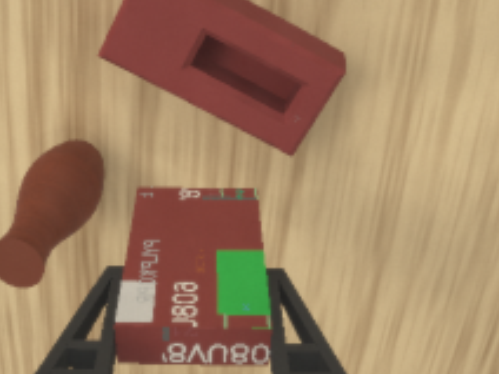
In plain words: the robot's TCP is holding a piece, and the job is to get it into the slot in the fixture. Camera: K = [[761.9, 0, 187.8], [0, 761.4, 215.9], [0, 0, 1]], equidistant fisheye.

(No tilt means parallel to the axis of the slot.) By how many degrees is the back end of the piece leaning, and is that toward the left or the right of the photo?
8°, toward the right.

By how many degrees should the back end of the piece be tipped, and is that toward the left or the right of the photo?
8°, toward the left.

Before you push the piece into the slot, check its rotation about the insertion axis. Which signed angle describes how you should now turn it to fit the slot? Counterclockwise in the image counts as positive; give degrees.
-26°

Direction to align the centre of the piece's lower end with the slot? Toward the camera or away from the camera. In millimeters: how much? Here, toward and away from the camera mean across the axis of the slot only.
Toward, 22 mm
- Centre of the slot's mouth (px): (245, 77)
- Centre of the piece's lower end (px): (197, 204)
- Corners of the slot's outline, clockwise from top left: (205, 36), (301, 87), (283, 117), (188, 67)
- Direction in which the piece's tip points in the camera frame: [0.02, -0.51, 0.86]
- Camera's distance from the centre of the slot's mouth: 22.7 cm
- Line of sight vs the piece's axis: 30°
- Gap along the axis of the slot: 42 mm
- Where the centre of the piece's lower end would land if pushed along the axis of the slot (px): (217, 137)
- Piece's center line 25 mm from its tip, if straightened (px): (180, 257)
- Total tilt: 8°
